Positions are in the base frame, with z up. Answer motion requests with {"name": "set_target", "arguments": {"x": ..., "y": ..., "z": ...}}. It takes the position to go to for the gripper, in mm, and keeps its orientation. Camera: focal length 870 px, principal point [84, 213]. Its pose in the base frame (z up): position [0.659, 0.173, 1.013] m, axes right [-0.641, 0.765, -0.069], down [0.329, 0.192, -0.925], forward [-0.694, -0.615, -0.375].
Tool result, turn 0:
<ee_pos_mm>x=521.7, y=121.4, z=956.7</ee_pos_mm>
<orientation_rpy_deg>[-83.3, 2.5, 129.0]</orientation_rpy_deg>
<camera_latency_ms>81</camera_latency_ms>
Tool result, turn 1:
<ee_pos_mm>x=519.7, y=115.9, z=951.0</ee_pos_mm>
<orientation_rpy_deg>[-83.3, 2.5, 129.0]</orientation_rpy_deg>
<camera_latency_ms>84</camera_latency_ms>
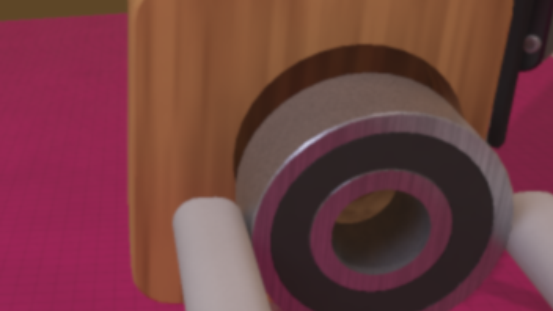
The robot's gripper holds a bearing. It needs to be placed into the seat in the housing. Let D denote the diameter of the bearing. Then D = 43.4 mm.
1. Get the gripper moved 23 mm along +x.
{"name": "set_target", "arguments": {"x": 542.7, "y": 115.9, "z": 951.0}}

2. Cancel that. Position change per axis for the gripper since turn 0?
x=-2.0, y=-5.5, z=-5.7
